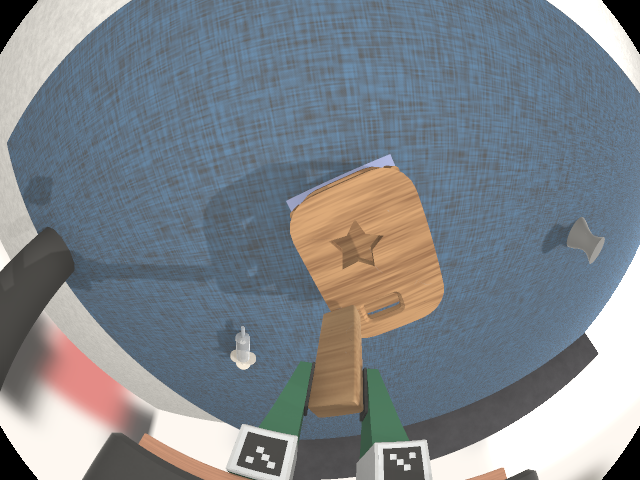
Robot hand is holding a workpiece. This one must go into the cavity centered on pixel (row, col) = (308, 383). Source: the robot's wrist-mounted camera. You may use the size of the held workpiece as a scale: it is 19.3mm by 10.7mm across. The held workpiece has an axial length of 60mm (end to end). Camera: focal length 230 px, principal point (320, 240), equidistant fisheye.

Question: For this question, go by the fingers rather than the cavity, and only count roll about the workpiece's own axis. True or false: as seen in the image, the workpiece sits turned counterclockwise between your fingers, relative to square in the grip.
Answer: True

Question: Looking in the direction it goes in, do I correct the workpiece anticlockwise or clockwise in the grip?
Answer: clockwise

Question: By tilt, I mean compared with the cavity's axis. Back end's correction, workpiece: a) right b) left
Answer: a

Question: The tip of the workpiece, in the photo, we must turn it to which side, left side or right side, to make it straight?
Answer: left

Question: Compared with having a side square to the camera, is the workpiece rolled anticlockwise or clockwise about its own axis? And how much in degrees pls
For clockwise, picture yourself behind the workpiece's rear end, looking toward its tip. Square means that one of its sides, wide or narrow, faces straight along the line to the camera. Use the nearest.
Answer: anticlockwise, 24°

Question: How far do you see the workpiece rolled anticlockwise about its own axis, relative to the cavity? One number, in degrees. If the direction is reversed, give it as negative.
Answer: -1

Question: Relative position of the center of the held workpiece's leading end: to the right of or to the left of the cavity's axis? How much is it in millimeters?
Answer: left, 24.1 mm

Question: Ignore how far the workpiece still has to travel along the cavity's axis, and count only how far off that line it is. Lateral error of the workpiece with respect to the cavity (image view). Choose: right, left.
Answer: Left
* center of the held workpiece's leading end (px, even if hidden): (341, 315)
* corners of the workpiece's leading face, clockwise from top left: (323, 314), (353, 304), (359, 317), (330, 325)
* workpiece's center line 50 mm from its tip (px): (336, 390)
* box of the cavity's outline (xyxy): [362, 293, 402, 322]
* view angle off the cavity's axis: 38°
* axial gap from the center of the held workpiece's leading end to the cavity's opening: 3.3 mm
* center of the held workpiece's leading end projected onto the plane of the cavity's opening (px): (341, 312)
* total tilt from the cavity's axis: 3°
